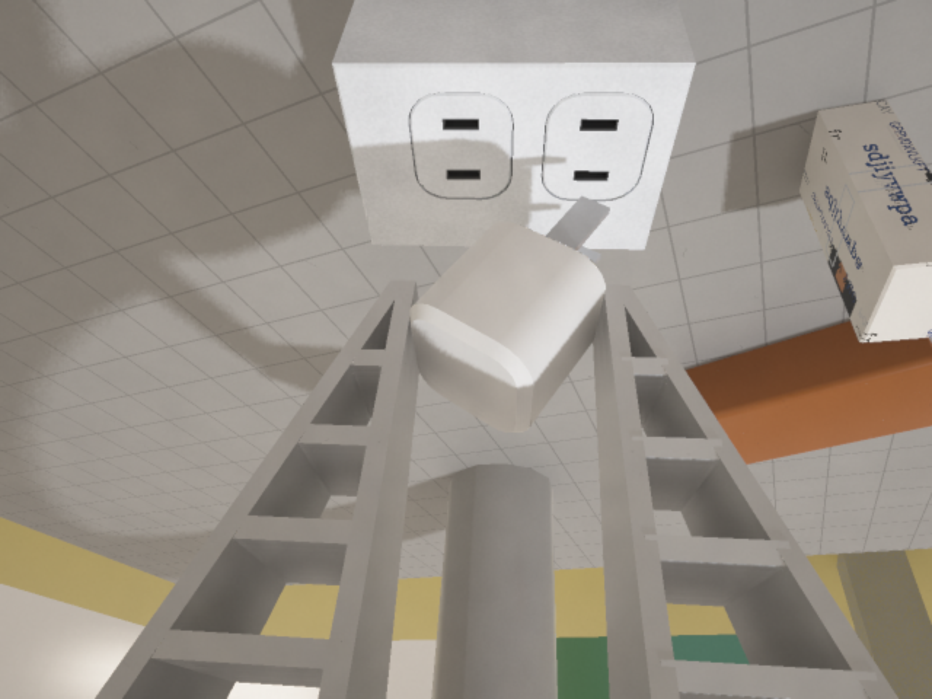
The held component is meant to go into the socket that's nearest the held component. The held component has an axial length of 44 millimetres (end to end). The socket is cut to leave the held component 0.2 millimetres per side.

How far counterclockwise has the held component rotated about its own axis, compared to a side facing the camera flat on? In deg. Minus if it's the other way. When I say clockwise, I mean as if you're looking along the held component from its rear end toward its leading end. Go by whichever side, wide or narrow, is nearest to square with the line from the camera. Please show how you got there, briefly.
Across its leading end, its midline runs from (578,221) to (606,233)
Square to the camera, that would run from (580,217) to (604,237)
So it's rolled about 23° counterclockwise
Answer: 23

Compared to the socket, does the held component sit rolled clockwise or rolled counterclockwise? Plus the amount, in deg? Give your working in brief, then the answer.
Across its leading end, its midline runs from (578,221) to (606,233)
Matched to the socket, that would run from (578,221) to (606,233)
So it's rolled about 0°
Answer: 0°

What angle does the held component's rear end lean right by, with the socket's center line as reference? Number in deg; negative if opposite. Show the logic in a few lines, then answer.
Leading end at (592,227)
30 mm back along its center line: (510,323)
If it were straight, that would be at (602,346)
The difference has a component of 89.5 px left
At about 5.66 px/mm, that's 89.5 / 5.66 = 15.8 mm
Its rear end leans asin(15.8 / 30) = 32° that way, so its leading end points right
Answer: -32

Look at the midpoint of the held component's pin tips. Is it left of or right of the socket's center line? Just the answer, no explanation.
left

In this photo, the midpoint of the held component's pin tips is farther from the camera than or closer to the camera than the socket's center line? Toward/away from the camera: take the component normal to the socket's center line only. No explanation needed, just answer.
farther

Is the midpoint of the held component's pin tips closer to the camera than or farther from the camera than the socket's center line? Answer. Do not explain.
farther
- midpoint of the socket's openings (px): (594,151)
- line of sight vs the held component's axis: 47°
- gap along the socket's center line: 16.0 mm
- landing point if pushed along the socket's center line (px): (587,176)
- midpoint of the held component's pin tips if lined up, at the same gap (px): (600,202)
